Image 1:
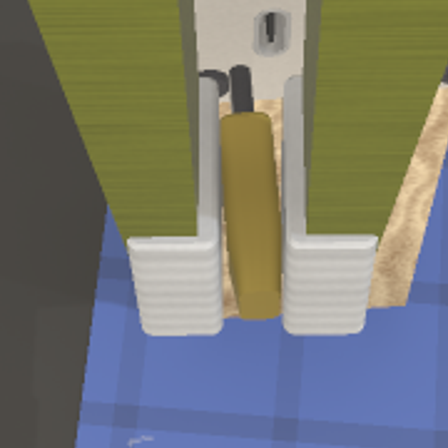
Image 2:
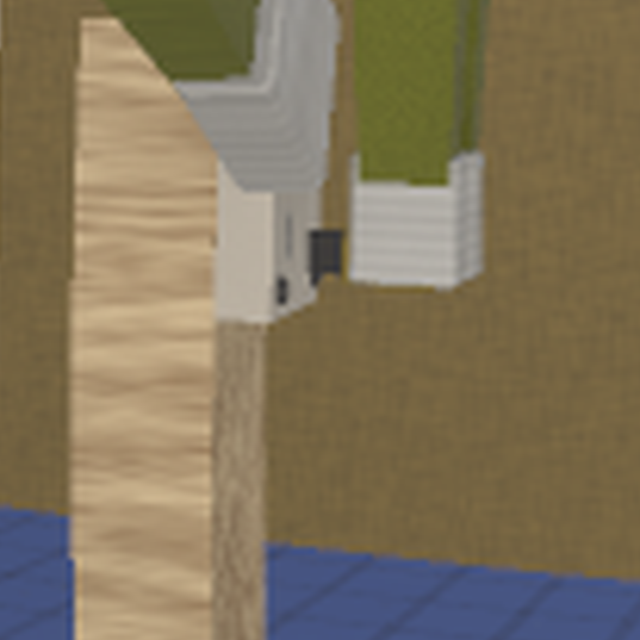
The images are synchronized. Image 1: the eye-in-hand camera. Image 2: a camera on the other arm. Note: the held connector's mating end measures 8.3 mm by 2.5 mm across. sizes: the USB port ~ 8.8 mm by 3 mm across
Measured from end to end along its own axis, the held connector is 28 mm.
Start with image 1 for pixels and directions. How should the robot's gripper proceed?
Shift the held connector 0.0043 m to the right and 0.0021 m toward the viewer. Then guide it straight in.
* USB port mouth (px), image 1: x=272, y=33
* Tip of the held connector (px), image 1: x=239, y=81
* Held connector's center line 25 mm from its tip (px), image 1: x=257, y=279
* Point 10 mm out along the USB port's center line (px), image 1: x=279, y=107
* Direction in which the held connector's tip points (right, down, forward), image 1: [-0.07, -0.92, 0.38]
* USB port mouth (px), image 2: x=288, y=235
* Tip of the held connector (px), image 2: x=308, y=250
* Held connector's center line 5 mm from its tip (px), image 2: x=334, y=252
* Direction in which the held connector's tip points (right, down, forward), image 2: [-1.00, -0.07, 0.01]
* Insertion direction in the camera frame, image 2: [-1.00, -0.04, 0.01]
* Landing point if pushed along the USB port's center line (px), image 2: x=283, y=249
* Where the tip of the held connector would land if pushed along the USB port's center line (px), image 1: x=236, y=46
